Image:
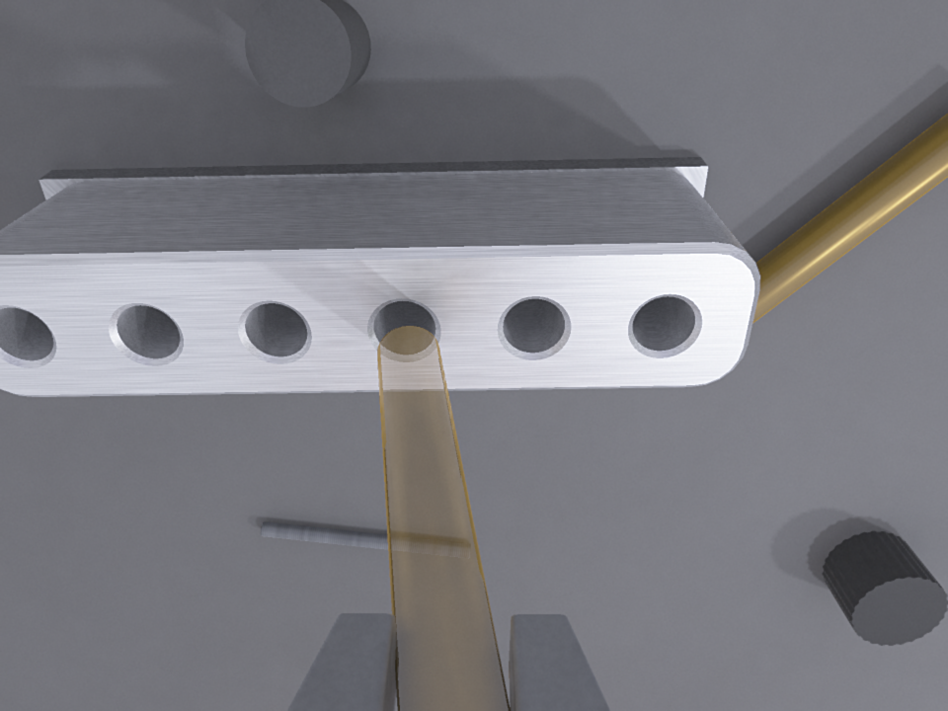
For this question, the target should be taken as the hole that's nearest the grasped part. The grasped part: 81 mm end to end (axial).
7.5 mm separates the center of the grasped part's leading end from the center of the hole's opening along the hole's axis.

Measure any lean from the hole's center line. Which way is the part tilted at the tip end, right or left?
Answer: Left
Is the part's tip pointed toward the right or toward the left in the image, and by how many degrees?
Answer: Toward the left, 9°
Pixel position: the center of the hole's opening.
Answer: [404, 331]
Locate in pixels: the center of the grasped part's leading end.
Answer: [408, 350]
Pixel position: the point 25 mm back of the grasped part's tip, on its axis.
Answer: [418, 430]
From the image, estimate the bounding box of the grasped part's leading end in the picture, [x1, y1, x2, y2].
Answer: [380, 326, 436, 373]
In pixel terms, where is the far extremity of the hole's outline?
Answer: [399, 357]
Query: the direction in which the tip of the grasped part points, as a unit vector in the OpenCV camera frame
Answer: [-0.14, -0.55, 0.83]
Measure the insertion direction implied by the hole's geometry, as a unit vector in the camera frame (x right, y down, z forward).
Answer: [0.00, -0.53, 0.85]
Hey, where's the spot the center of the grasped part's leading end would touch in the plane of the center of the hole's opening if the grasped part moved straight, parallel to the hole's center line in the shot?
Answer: [411, 331]
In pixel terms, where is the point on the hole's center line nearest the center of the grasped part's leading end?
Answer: [400, 350]
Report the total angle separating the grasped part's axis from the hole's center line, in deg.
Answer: 9
